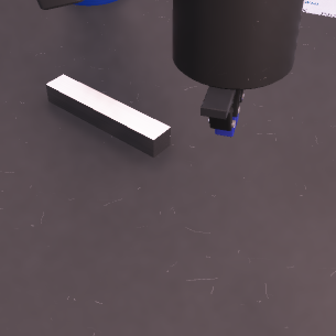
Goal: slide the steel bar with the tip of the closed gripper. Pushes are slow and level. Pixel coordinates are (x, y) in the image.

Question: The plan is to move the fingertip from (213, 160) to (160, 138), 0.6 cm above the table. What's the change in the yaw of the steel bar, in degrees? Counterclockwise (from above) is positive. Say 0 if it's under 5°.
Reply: 0

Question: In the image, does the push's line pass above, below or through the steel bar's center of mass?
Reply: Through it

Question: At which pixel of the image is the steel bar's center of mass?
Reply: (105, 113)
